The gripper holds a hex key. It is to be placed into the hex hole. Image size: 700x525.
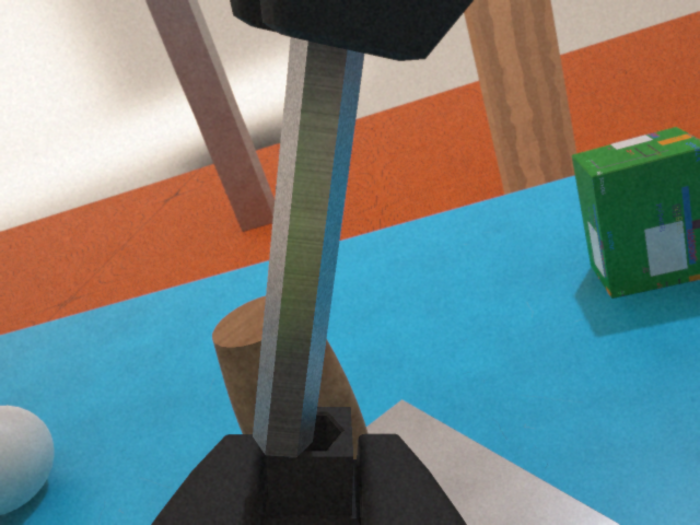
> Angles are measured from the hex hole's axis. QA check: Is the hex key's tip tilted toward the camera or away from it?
The tip is tilted 4° toward the camera.
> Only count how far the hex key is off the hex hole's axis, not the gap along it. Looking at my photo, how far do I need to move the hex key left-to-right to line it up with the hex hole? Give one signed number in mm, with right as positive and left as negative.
+4.7 mm
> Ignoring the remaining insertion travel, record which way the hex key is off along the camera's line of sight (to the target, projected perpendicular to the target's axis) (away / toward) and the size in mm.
Toward, 3.8 mm
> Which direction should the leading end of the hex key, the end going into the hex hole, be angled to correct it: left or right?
right
